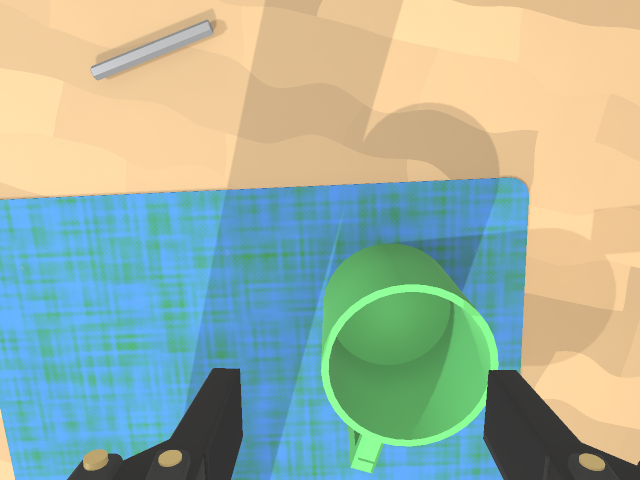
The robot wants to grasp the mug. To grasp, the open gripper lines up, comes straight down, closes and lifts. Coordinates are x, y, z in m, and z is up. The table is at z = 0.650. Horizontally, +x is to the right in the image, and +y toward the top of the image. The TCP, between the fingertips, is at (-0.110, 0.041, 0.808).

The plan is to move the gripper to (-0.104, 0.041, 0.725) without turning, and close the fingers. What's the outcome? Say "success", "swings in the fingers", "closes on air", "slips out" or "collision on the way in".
collision on the way in

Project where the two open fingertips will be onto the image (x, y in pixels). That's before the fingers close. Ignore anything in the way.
(285, 302) and (441, 303)

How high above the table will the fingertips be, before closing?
0.075 m
